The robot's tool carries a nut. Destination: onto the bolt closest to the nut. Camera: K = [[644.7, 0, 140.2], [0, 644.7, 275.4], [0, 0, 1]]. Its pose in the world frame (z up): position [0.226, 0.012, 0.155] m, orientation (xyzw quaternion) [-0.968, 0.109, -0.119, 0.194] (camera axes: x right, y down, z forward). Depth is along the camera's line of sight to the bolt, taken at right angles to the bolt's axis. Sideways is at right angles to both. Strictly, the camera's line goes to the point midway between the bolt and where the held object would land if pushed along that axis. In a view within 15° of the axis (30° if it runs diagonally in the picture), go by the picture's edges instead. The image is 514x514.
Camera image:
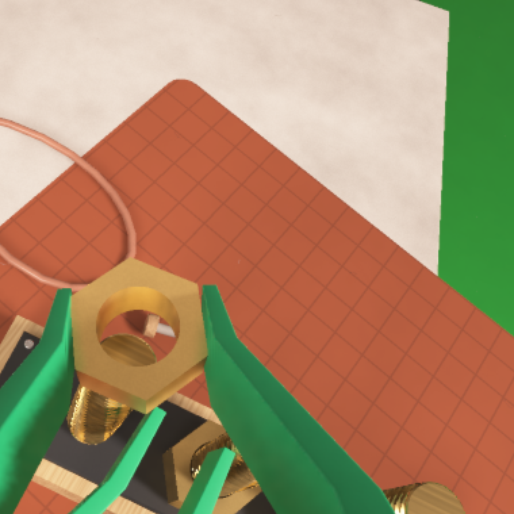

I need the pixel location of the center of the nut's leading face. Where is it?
[138, 345]
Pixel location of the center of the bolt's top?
[124, 364]
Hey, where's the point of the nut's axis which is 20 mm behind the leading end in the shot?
[137, 325]
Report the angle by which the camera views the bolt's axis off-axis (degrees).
19°
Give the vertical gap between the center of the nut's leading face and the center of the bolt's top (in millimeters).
16.4 mm
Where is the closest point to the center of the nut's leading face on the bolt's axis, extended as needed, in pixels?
[133, 350]
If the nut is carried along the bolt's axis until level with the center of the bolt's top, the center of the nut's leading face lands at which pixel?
[129, 360]
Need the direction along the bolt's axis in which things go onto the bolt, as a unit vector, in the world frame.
[0.00, 0.00, -1.00]
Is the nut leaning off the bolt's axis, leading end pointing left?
no
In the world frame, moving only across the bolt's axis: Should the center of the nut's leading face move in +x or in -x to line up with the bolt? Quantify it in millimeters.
-x, 1.9 mm
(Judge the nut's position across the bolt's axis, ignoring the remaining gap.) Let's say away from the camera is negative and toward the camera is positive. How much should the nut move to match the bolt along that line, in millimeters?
+2.2 mm
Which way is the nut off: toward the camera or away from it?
Away from the camera, 2.2 mm.
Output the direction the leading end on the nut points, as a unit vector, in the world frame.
[0.19, -0.03, -0.98]
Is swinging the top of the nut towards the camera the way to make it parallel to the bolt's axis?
no
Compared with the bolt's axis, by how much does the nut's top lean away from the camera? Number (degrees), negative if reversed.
-6
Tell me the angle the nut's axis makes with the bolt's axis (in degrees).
11°
